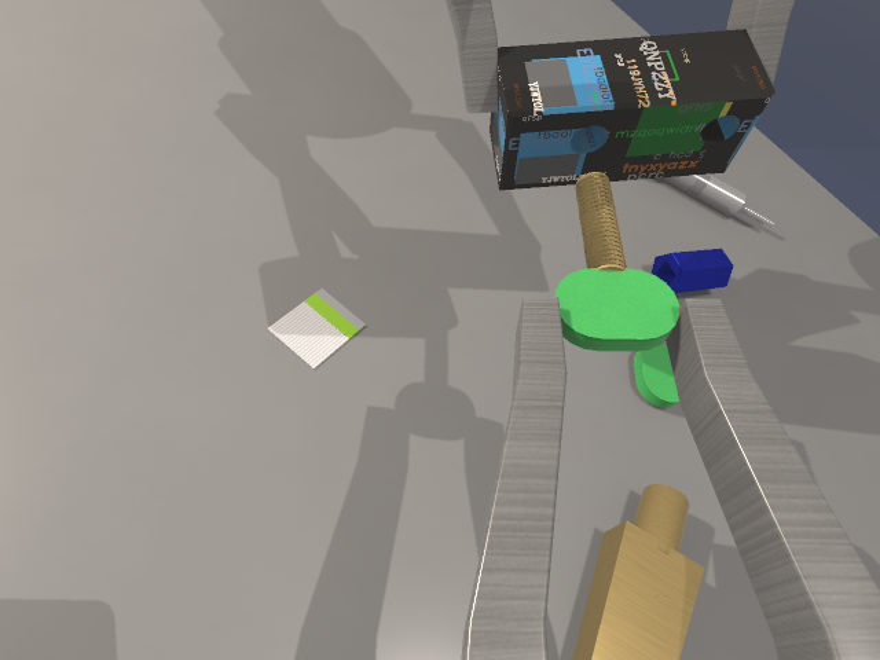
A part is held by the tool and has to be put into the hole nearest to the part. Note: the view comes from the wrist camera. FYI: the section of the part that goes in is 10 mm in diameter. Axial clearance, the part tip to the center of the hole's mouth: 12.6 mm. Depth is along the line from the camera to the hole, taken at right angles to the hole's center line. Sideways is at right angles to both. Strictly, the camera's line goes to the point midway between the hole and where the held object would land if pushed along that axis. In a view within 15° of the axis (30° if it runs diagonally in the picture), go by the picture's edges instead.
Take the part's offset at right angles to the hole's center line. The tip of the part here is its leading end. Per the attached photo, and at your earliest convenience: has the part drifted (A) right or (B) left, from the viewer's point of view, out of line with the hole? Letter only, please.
B

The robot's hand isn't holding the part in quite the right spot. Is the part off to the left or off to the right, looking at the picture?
It's off to the left.

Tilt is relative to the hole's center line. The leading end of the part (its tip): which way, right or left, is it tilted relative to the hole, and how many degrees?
Right, 3°

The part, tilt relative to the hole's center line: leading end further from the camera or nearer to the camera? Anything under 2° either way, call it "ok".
Further

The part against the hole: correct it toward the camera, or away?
toward the camera

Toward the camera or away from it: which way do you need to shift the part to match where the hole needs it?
Toward

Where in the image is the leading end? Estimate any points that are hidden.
(592, 183)

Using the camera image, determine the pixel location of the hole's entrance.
(588, 139)

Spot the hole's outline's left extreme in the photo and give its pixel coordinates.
(570, 146)

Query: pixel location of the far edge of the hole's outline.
(591, 151)

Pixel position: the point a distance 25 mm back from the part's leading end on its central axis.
(603, 249)

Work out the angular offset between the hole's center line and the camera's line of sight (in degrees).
49°

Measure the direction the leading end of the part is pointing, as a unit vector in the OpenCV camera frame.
[0.02, -0.84, 0.54]

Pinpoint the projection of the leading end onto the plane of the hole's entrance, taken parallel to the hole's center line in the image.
(583, 151)

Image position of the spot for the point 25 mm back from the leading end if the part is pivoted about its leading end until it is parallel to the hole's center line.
(610, 255)
